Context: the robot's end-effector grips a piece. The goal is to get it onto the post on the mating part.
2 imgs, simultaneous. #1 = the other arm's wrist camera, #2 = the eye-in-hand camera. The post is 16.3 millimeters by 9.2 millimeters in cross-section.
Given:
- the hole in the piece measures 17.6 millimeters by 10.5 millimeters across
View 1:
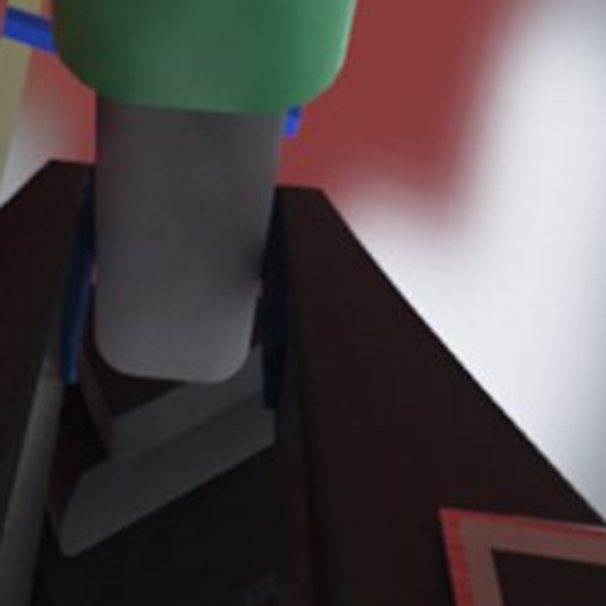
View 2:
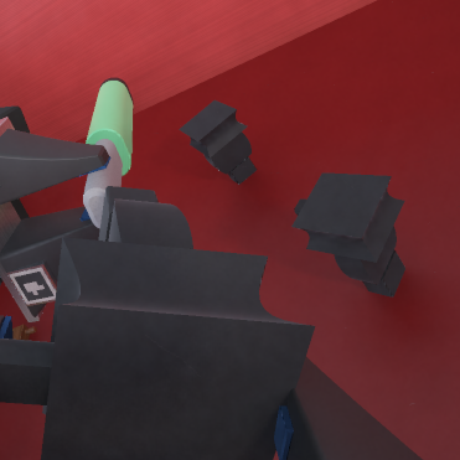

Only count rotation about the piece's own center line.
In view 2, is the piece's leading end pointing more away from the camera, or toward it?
away

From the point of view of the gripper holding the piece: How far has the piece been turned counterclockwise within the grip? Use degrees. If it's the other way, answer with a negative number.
-5.9

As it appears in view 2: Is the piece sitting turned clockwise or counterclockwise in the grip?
clockwise

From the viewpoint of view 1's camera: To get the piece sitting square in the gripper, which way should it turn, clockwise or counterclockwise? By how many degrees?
clockwise, 5.9°
